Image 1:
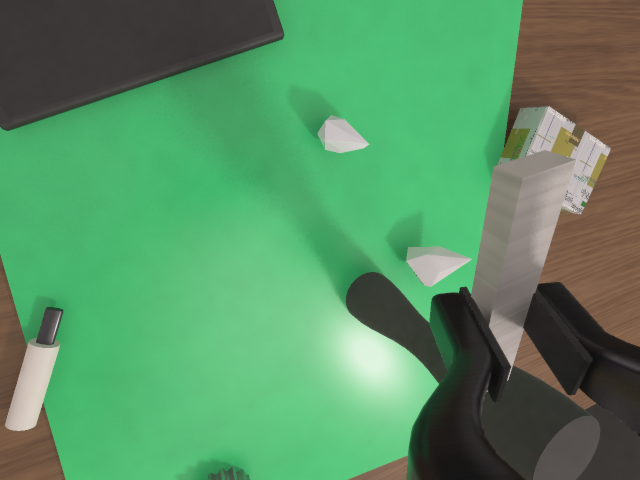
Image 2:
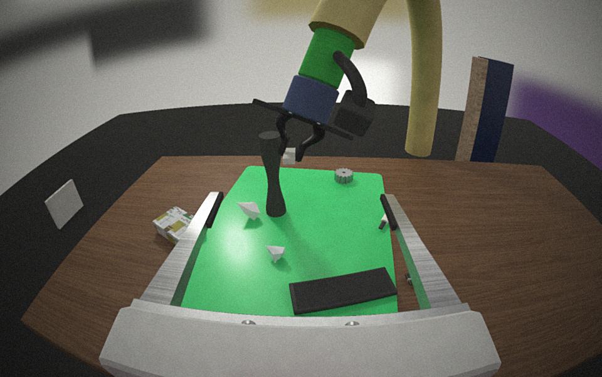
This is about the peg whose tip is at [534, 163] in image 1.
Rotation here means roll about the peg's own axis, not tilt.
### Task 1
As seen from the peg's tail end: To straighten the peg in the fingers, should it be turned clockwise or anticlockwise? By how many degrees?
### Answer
23° anticlockwise
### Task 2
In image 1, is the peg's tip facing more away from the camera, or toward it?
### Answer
Toward
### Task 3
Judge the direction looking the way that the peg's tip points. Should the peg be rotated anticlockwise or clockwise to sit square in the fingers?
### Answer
Anticlockwise
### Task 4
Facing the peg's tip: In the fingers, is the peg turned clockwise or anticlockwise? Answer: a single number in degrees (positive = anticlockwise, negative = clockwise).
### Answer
23
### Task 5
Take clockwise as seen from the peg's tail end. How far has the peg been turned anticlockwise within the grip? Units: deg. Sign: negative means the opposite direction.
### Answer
-23
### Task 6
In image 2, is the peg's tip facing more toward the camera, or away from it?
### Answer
Toward
